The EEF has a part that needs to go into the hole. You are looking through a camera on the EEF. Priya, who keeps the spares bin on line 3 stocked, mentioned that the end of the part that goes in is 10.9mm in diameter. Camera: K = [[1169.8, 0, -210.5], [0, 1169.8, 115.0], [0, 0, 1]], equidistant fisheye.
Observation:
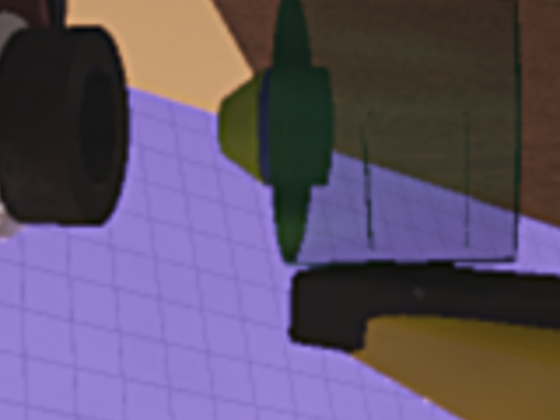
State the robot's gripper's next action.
Shift the part 2 mm away from the viewer. Then guide it straight in.
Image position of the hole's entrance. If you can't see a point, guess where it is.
(100, 126)
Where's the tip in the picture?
(223, 126)
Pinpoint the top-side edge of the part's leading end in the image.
(223, 97)
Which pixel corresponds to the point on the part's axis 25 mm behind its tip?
(489, 127)
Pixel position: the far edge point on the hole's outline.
(119, 126)
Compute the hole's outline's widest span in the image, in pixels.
119 px
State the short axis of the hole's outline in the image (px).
39 px
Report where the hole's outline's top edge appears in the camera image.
(100, 66)
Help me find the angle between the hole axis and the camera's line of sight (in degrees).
71 degrees
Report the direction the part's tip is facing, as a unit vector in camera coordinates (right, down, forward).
[-0.83, 0.00, 0.56]
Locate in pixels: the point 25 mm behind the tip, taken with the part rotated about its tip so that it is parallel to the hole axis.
(489, 127)
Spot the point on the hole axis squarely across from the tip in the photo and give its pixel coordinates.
(228, 126)
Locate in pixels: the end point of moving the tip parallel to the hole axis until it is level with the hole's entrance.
(92, 126)
